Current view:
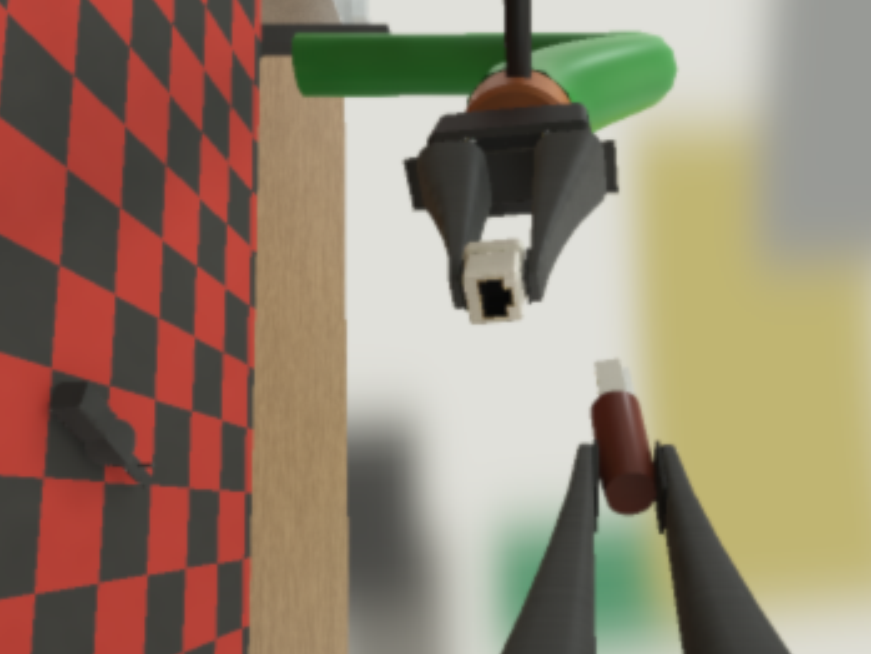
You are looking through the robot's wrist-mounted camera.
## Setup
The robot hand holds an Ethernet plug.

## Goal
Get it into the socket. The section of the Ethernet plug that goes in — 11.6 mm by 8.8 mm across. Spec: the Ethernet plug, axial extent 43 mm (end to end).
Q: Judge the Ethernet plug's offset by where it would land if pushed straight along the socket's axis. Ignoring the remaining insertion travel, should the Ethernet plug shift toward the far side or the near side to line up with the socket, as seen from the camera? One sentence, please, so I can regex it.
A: It should shift toward the near side.
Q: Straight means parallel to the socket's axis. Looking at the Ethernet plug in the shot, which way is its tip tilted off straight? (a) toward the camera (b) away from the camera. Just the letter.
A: a
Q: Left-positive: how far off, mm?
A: -32.2 mm
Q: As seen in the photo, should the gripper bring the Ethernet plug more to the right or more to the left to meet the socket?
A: It should bring it more to the left.
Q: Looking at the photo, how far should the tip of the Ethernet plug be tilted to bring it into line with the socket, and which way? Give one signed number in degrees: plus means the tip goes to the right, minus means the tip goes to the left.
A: 3°
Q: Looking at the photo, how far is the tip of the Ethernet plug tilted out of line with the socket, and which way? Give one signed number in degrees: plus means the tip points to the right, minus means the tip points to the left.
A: -3°
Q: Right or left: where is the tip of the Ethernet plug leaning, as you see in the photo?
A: left
